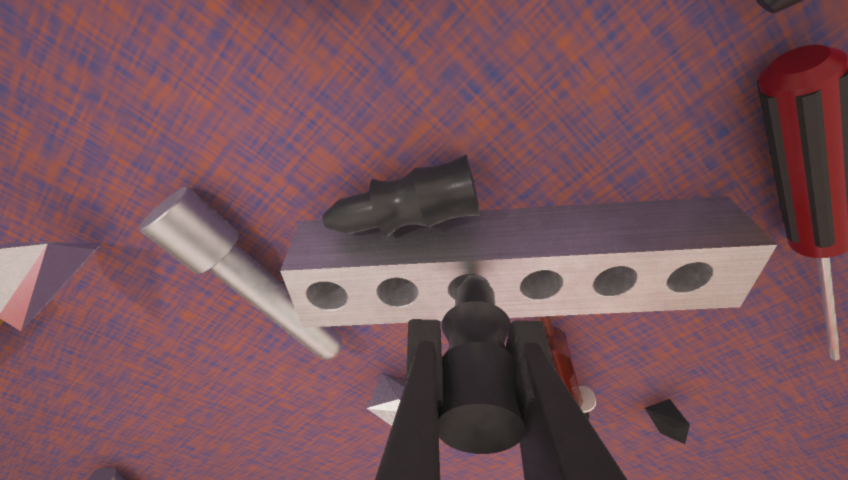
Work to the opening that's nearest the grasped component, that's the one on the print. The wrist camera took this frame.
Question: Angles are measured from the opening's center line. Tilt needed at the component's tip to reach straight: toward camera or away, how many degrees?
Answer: Toward, 5°

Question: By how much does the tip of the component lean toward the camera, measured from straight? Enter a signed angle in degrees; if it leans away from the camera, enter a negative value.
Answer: -5°

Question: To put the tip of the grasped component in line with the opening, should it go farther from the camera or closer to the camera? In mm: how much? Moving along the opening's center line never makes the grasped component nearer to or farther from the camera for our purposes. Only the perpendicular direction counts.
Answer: 5.2 mm farther

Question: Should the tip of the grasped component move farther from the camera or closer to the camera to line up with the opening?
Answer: Farther

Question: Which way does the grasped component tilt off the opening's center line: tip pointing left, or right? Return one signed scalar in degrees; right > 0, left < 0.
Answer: 3

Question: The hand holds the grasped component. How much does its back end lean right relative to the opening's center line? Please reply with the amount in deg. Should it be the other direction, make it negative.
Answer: -3

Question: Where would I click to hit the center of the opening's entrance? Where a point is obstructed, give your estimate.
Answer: [468, 289]

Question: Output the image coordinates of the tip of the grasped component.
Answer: [474, 281]

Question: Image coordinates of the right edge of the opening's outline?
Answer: [489, 287]

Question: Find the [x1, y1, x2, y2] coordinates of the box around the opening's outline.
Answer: [448, 274, 489, 303]

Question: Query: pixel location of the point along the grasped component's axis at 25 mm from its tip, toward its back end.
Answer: [476, 339]

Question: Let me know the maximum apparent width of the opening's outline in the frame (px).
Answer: 42

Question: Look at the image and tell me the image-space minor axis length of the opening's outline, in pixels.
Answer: 29

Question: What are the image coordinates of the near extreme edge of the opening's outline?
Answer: [466, 274]

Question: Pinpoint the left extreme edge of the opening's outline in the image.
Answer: [448, 291]

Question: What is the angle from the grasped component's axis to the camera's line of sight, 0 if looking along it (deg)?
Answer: 41

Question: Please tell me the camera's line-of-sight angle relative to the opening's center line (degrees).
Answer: 46

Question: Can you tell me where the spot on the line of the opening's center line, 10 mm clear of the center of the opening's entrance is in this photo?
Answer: [471, 311]

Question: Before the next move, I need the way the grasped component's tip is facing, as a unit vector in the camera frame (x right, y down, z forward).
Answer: [0.07, -0.57, 0.82]

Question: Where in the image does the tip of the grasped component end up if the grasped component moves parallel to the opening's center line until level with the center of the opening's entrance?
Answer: [473, 277]
